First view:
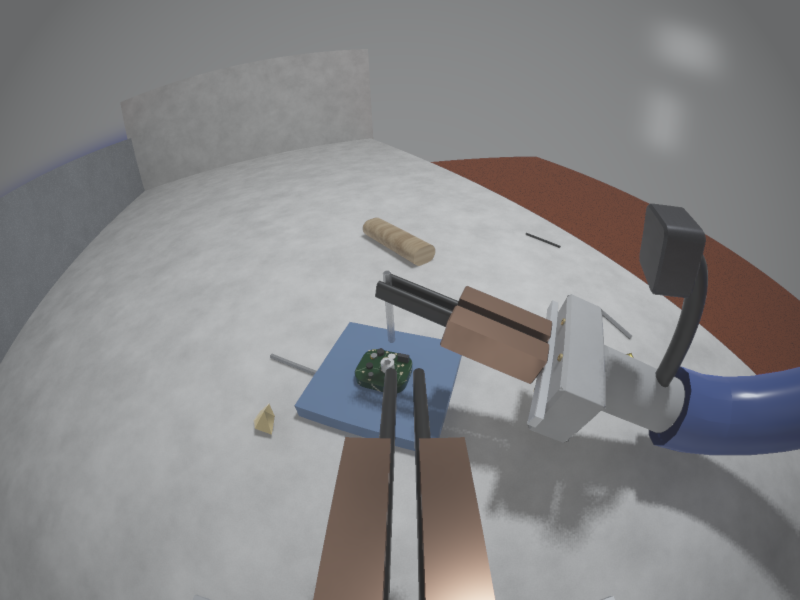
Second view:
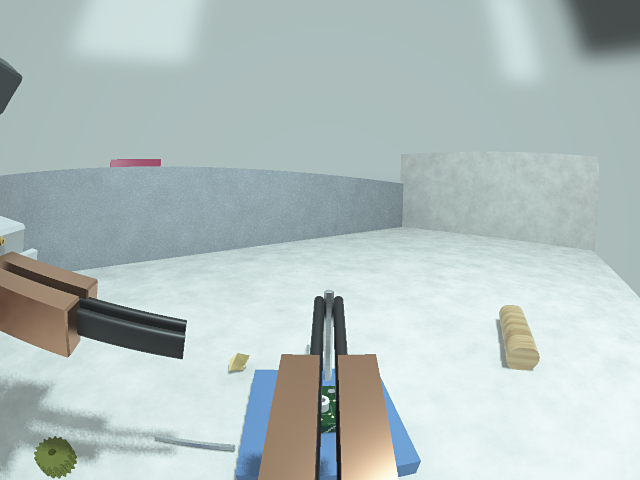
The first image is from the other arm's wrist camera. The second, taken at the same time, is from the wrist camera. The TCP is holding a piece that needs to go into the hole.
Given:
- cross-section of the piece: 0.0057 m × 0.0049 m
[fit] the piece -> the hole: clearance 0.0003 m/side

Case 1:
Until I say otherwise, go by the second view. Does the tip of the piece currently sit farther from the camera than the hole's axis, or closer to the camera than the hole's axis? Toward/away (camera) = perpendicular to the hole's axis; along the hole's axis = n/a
closer
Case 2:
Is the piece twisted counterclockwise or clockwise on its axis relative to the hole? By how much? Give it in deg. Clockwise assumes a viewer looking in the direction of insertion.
Unclear from this view: probably between 16 degrees clockwise and 20 degrees counterclockwise. I'd look again from closer, or from another side.
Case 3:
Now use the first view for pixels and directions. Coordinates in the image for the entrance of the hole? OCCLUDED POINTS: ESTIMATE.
(387, 362)
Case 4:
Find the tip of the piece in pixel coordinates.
(391, 340)
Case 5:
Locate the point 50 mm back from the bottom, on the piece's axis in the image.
(387, 287)
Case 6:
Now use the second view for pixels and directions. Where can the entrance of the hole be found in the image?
(321, 399)
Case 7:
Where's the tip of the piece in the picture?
(327, 379)
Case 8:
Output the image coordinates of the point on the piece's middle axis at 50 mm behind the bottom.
(328, 311)
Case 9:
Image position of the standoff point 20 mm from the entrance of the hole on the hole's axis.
(321, 378)
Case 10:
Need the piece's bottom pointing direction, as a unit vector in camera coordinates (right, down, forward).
[-0.01, 0.99, 0.15]
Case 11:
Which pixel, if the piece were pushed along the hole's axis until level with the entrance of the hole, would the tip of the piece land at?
(326, 403)
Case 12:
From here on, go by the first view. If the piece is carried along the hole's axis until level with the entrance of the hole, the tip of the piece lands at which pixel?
(393, 360)
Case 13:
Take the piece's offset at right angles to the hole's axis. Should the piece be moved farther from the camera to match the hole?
No
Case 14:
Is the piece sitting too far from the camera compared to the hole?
Yes
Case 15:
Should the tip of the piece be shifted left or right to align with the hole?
left
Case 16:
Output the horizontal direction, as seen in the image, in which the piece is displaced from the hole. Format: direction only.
right
